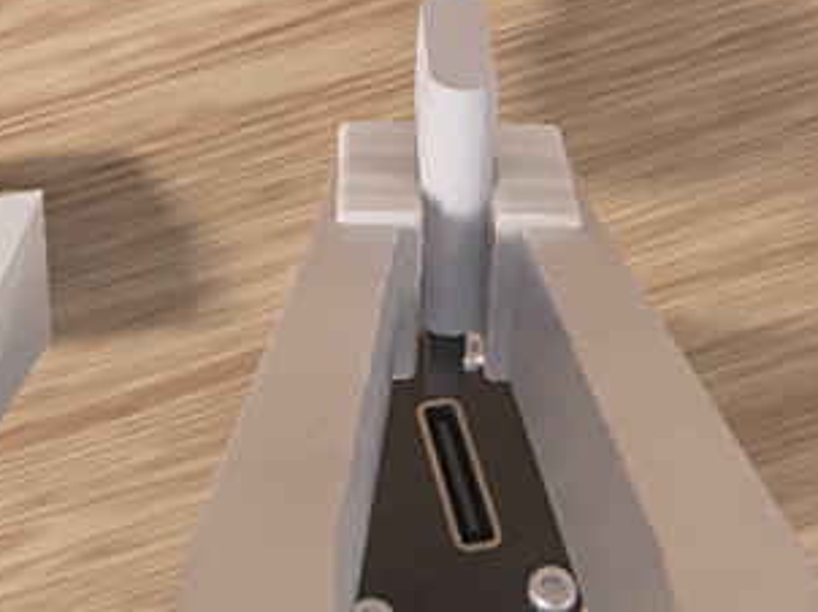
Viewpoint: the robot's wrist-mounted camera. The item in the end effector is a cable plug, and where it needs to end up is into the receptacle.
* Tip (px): [440, 332]
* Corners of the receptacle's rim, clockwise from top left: [421, 407], [453, 402], [497, 540], [462, 546]
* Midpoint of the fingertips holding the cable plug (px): [445, 201]
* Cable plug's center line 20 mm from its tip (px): [446, 219]
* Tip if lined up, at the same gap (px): [465, 318]
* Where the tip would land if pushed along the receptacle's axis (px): [434, 484]
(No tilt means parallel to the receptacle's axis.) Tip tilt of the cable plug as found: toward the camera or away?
As found, the tip is tilted 6° toward the camera.
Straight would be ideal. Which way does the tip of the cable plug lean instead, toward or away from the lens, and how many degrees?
Toward the lens, 6°
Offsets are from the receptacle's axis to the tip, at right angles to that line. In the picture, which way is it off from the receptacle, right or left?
left
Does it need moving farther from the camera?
Yes.
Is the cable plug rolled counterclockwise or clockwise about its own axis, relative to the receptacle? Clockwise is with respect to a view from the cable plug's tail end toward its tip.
Clockwise
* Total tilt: 6 deg
